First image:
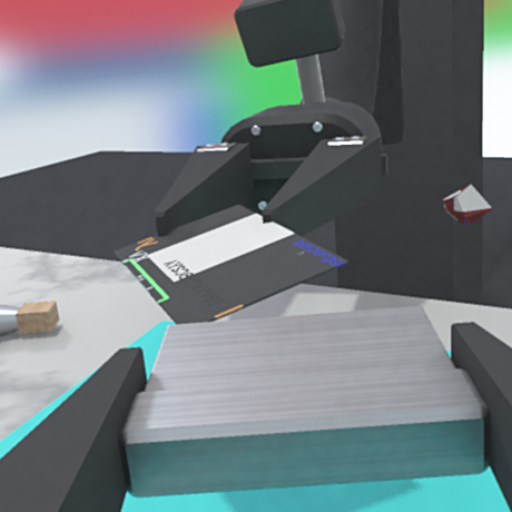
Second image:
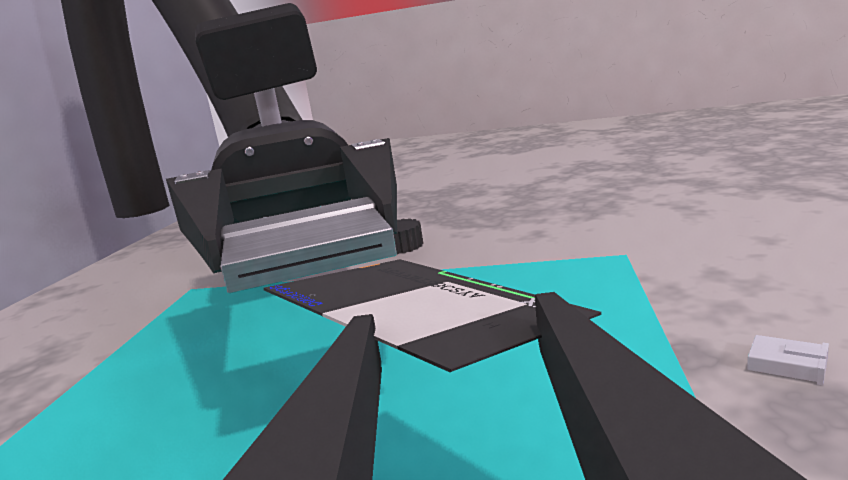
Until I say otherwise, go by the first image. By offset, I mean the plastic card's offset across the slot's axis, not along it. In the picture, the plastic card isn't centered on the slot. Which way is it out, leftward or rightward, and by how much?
Leftward, 6.5 mm

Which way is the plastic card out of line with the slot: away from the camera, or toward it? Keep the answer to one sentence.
It is out of line toward the camera.

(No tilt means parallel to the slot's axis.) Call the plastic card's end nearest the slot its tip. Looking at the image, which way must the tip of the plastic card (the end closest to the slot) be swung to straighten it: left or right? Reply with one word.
left

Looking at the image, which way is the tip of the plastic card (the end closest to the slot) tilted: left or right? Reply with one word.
right

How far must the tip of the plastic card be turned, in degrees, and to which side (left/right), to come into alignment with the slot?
25 degrees, left
